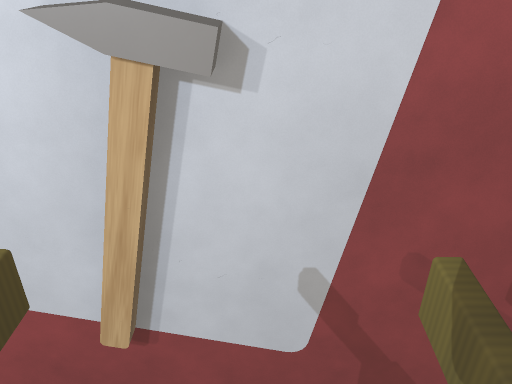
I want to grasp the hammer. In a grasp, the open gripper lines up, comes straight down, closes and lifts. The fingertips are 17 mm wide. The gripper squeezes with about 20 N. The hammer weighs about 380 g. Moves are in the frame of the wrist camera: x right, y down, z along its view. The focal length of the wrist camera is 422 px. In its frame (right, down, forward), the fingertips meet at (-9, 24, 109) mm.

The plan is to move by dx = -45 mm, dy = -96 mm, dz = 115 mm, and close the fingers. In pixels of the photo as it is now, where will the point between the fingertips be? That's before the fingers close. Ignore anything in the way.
(155, 55)

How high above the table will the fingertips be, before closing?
7 mm

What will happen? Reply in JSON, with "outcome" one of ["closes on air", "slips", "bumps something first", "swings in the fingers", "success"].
{"outcome": "success"}

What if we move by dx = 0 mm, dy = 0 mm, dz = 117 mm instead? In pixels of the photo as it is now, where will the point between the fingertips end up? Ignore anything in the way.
(239, 236)

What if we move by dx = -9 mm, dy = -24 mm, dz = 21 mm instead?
(199, 192)

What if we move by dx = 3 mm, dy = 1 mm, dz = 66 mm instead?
(241, 251)
